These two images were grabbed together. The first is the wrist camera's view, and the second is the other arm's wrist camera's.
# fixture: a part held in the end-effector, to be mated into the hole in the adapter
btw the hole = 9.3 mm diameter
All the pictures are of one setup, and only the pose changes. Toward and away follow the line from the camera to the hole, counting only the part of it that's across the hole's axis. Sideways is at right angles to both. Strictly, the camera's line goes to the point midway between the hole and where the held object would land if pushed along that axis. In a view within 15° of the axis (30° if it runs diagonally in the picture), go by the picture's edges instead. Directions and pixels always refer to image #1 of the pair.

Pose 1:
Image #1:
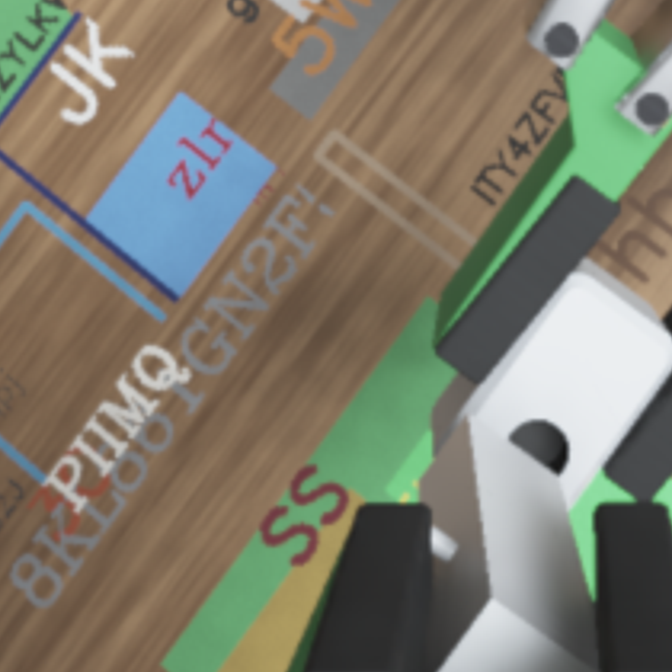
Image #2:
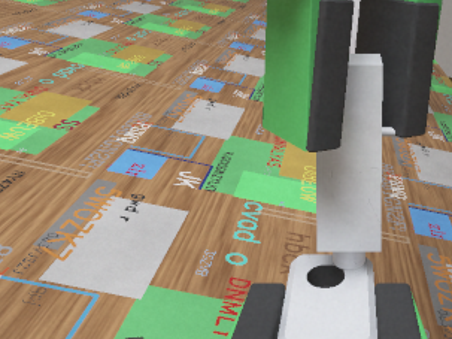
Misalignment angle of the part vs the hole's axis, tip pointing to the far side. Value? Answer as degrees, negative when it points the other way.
0
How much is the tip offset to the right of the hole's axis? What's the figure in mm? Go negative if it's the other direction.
-7.0
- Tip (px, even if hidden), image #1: (485, 460)
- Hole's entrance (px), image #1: (537, 452)

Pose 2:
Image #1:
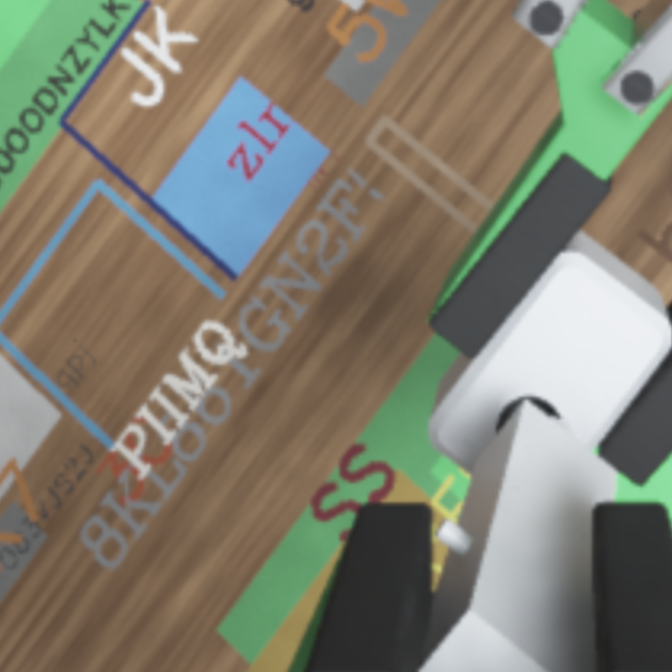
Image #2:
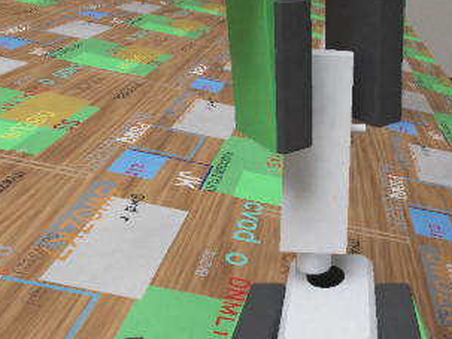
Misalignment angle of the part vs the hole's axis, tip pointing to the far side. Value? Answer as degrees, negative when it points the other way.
-4
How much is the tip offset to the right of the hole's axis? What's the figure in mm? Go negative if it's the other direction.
2.9
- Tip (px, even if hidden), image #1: (550, 445)
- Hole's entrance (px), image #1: (529, 429)

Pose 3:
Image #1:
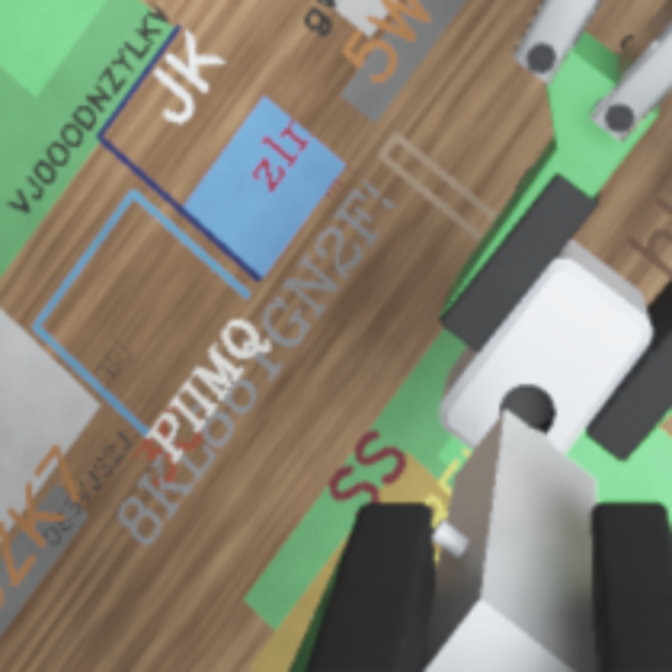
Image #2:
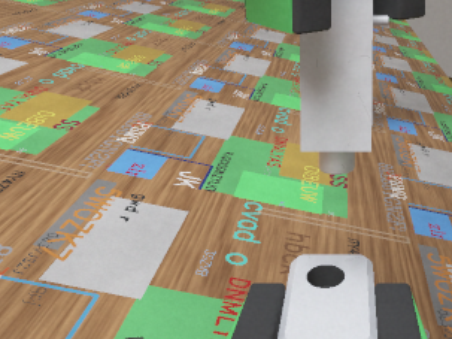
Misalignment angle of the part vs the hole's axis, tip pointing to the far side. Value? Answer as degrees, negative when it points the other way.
-1
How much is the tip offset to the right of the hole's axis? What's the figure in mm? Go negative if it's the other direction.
0.2
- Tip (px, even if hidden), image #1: (527, 457)
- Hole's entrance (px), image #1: (527, 412)

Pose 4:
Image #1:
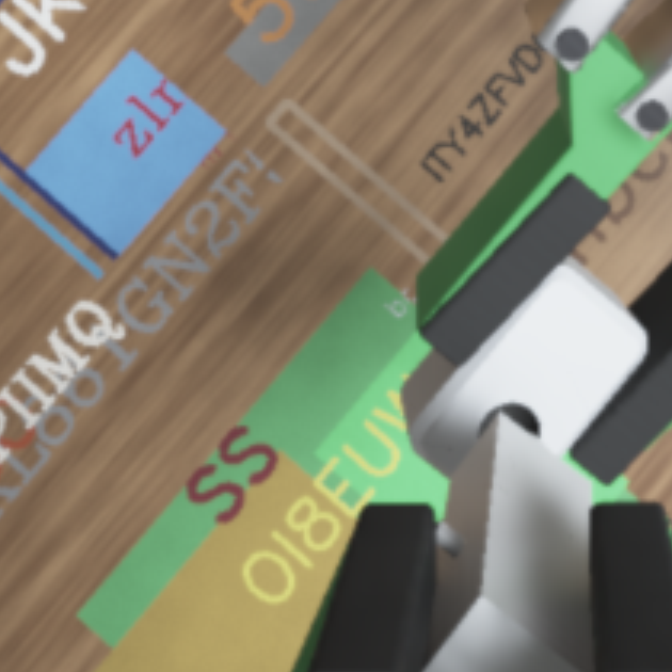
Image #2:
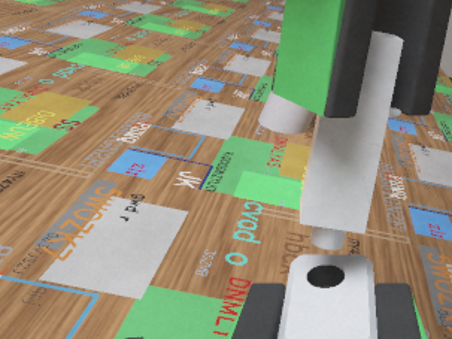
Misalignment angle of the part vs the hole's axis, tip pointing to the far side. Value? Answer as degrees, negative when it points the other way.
7
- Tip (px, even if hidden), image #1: (521, 461)
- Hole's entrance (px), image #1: (509, 434)
